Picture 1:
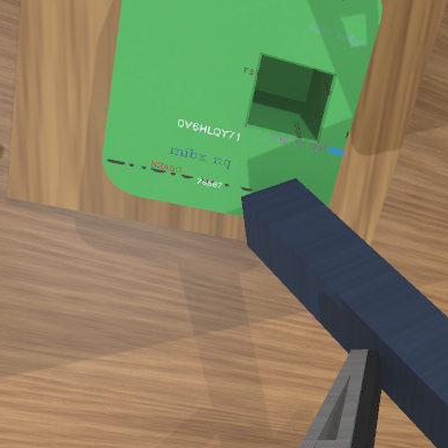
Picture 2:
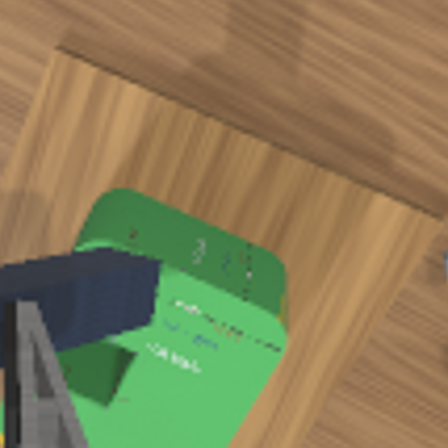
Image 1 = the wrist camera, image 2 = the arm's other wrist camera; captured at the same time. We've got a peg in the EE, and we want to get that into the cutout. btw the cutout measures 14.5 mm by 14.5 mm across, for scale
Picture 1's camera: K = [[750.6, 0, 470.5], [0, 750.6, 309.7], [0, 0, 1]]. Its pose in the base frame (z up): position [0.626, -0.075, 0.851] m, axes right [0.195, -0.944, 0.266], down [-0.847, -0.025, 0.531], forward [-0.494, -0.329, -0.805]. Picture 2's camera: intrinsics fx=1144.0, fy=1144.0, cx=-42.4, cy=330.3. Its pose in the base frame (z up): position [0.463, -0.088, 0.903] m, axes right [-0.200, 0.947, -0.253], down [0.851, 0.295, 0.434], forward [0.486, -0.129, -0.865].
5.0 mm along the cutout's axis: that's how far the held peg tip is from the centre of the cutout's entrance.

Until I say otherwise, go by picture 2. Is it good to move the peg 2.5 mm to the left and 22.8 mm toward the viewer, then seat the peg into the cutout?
Not yet. That move goes the wrong way. Tilt the peg's rear end 27° to the right and 7° away from the viewer, pivoting on its tip. Turn it 20° clockwise, as seen from its rear end. Move the peg 2.5 mm to the left and 22.8 mm away from the viewer. Then push it straight in.
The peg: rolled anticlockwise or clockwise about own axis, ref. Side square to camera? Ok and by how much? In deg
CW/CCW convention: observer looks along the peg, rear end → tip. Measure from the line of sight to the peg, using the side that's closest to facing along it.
25° clockwise
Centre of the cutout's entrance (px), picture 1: (290, 100)
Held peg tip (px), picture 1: (270, 211)
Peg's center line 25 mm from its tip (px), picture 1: (335, 275)
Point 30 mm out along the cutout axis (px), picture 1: (303, 153)
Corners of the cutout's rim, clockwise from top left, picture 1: (262, 55), (334, 75), (316, 141), (247, 124)
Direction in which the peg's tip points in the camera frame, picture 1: [-0.65, -0.57, 0.51]
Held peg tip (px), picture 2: (129, 284)
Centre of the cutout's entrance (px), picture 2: (89, 367)
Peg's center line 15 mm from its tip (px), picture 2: (86, 295)
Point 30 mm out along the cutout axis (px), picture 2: (64, 442)
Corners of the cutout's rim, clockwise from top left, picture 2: (71, 324), (135, 354), (107, 408), (44, 379)
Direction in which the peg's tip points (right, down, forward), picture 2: [0.63, -0.16, 0.76]
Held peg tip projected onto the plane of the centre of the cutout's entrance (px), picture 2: (132, 274)
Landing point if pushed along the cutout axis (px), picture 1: (269, 201)
